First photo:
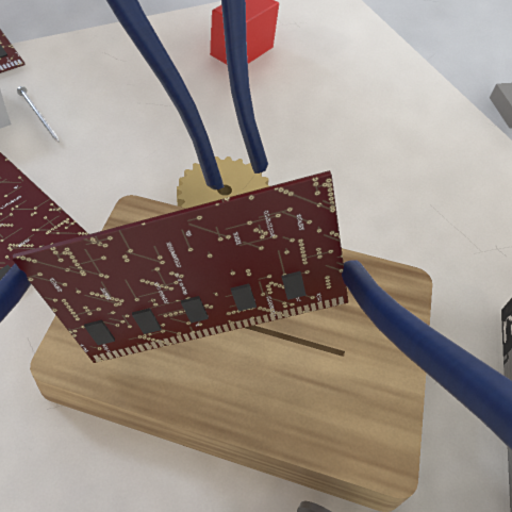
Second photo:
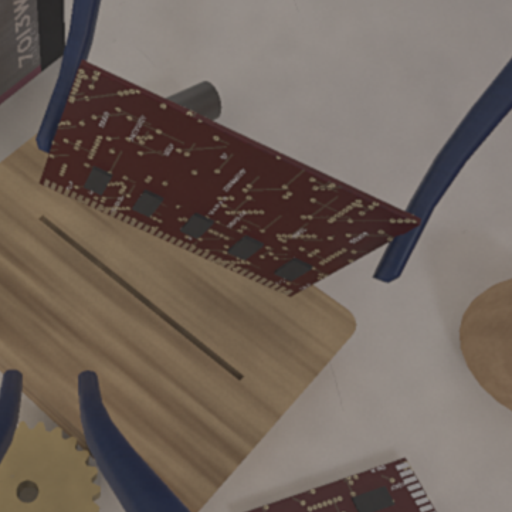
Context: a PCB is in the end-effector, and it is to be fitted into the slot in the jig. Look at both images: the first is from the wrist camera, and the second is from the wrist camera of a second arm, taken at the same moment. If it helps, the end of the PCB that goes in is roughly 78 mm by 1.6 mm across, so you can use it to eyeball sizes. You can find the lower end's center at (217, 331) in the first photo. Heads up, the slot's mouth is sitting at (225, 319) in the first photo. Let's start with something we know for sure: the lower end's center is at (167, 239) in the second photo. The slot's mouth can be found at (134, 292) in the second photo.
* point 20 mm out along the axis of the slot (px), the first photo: (228, 286)
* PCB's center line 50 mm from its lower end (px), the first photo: (167, 219)
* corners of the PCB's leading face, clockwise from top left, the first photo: (99, 357), (341, 300), (342, 304), (99, 362)
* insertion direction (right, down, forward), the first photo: [-0.02, 0.63, 0.78]
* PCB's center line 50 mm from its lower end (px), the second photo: (252, 146)
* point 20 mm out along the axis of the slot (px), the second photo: (140, 255)
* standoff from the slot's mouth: 14 mm
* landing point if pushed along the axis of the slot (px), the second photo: (161, 265)
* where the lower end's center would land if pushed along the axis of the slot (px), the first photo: (215, 353)

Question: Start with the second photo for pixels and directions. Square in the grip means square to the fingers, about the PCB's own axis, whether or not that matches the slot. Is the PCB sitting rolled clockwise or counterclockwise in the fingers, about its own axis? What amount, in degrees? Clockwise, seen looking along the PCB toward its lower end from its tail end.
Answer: counterclockwise, 6°

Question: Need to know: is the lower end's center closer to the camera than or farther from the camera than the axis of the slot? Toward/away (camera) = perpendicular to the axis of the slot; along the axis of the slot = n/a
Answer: farther

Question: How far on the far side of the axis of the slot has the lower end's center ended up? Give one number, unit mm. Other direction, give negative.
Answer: 11

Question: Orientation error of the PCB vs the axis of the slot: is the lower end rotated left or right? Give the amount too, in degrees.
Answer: left, 15°

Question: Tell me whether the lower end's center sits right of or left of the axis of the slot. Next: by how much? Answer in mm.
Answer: right, 6 mm

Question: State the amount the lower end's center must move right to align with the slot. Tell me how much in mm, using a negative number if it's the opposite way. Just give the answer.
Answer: -6

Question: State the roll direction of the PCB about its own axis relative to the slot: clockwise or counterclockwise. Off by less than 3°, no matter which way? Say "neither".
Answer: counterclockwise

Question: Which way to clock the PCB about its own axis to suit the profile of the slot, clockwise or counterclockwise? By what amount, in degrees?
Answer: clockwise, 24°

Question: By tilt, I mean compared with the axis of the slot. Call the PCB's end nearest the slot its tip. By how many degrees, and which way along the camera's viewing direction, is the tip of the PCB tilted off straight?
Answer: 8° away from the camera

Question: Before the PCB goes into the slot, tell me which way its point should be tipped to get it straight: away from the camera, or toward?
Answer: Toward

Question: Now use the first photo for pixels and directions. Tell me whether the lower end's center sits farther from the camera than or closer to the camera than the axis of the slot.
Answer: closer

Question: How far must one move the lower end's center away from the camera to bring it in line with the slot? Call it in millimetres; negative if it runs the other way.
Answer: 12
